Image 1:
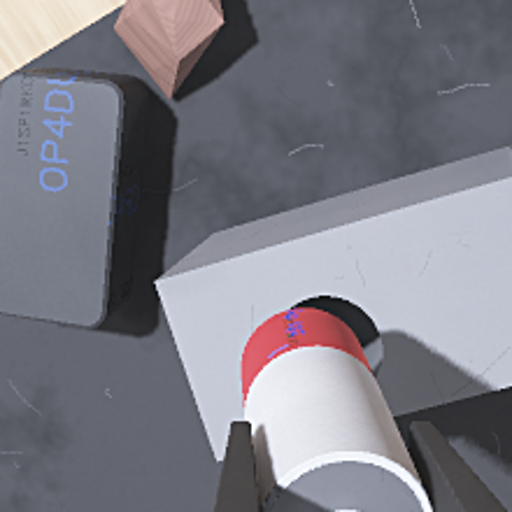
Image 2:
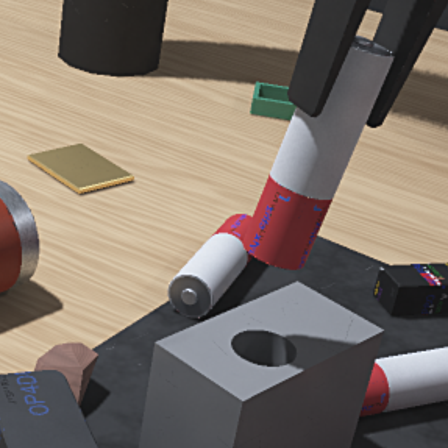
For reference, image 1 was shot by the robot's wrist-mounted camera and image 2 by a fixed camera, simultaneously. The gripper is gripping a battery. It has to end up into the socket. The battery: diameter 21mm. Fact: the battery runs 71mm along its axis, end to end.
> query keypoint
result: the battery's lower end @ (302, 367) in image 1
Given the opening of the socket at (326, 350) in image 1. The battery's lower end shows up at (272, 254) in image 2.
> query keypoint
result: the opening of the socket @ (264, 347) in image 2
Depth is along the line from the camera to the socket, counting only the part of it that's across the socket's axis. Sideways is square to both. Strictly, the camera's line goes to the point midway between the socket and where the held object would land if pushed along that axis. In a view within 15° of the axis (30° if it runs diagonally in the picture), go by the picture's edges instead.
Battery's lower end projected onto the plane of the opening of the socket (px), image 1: (326, 321)
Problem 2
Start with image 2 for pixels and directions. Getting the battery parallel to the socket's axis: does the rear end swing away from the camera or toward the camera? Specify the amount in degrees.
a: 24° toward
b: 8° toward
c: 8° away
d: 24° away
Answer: b
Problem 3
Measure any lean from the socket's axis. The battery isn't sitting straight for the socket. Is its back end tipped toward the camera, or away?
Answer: Away
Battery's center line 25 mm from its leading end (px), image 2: (302, 183)
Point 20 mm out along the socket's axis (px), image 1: (313, 380)
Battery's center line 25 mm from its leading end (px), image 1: (314, 414)
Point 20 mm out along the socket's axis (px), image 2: (275, 296)
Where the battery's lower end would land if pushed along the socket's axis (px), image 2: (254, 338)
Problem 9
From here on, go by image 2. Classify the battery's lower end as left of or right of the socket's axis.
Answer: Left
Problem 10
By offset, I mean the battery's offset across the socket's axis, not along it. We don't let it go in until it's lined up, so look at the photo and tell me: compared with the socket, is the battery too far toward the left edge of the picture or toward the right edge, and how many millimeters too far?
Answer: Toward the left edge, 3.7 mm
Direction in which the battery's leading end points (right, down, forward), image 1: [0.00, -0.28, 0.96]
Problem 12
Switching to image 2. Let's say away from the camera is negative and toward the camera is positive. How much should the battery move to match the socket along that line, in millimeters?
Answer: +4.5 mm
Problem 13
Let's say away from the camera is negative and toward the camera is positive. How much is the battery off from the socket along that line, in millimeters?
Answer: -4.5 mm
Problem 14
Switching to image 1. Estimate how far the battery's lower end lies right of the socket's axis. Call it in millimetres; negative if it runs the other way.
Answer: -2.6
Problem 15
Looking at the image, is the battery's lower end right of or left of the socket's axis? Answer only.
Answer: Left
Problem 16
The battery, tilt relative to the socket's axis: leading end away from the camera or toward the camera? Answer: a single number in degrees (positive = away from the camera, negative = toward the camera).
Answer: 5
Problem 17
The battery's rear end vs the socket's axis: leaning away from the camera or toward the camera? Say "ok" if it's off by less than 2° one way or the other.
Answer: Toward
